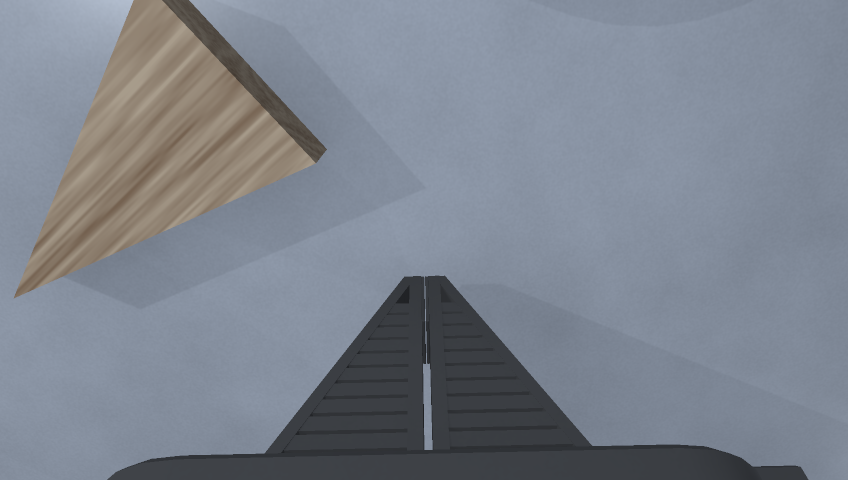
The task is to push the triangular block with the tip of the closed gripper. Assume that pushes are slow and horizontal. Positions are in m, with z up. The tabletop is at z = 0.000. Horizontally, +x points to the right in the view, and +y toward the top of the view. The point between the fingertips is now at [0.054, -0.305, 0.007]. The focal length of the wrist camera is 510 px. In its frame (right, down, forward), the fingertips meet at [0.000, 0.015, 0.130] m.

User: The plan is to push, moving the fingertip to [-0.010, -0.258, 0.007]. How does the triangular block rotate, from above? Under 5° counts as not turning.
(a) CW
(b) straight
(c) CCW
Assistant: c
